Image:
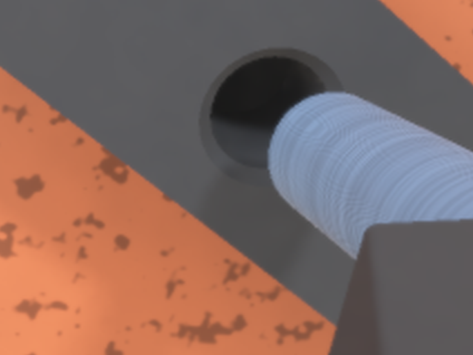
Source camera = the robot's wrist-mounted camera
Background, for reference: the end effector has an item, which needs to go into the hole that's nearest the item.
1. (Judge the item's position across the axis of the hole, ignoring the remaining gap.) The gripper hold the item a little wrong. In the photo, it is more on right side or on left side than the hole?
Right side
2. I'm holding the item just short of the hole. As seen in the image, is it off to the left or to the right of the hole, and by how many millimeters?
To the right, 3.4 mm
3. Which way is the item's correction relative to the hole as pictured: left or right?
Left
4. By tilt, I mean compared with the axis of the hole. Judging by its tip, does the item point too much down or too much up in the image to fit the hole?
down
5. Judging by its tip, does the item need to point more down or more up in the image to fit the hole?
up
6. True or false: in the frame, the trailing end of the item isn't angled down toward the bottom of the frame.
True
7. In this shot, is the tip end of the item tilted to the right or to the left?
It's tilted to the left.
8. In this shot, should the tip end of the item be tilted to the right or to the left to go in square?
It should be tilted to the right.
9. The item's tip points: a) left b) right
a
